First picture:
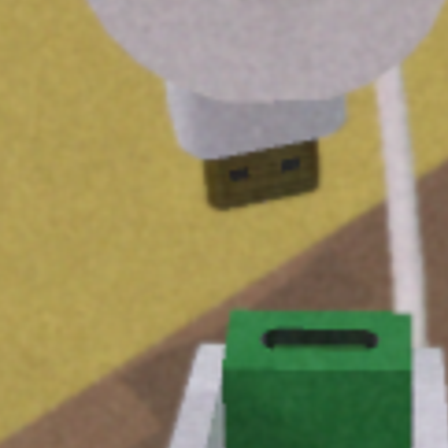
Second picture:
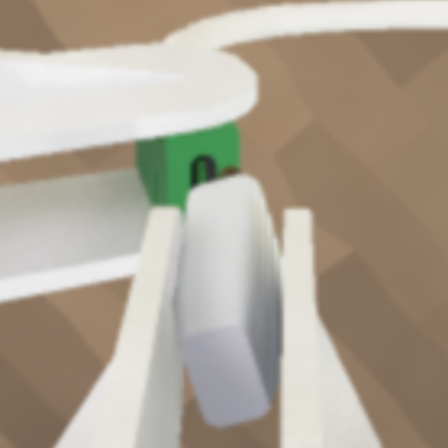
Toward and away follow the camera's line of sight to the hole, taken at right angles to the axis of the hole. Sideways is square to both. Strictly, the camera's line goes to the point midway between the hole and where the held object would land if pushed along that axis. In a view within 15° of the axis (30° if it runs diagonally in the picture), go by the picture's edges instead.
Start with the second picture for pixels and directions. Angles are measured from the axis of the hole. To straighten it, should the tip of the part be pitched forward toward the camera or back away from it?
The tip should be pitched forward toward the camera.

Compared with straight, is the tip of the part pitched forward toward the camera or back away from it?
The tip is pitched back away from the camera.

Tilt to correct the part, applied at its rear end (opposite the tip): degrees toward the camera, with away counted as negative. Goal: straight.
-7°

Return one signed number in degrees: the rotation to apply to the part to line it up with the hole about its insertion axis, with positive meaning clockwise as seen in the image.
17

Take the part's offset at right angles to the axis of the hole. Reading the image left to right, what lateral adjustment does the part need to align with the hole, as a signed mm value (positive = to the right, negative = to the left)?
-2.9 mm

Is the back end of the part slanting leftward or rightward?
It slants leftward.

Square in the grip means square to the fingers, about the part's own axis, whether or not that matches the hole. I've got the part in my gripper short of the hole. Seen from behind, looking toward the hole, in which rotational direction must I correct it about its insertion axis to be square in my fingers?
Clockwise

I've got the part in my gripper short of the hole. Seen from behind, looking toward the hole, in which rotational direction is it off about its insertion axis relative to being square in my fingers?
Counter-clockwise

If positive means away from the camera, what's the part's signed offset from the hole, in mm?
-3.0 mm

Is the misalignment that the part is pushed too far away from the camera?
No

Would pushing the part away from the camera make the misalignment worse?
No
